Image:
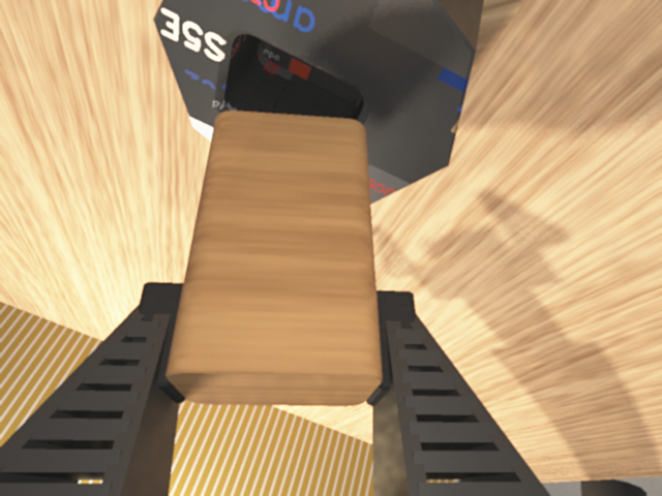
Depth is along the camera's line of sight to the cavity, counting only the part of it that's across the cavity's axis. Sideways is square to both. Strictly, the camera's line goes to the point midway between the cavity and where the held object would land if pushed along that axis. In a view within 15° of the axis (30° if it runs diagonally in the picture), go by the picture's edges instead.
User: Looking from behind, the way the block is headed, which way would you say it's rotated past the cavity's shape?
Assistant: Counterclockwise.

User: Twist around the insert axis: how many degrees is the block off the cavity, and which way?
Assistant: 14°, counterclockwise

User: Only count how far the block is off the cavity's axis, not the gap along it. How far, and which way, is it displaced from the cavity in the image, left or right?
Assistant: 6.5 mm right

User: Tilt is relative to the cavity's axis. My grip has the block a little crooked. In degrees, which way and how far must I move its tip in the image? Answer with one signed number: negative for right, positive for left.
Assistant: -17°

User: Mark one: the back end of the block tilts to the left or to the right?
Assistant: right

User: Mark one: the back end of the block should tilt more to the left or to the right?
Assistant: left
